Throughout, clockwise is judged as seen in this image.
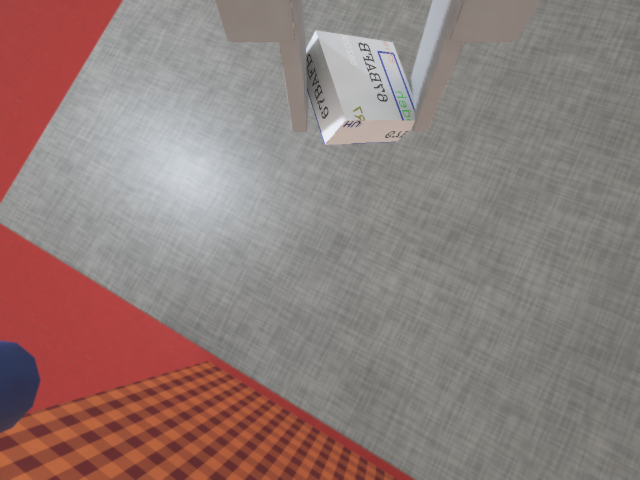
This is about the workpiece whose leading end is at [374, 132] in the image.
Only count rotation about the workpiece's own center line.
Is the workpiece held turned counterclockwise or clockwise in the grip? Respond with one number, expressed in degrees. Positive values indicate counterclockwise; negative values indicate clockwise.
-28
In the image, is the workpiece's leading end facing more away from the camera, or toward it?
Toward
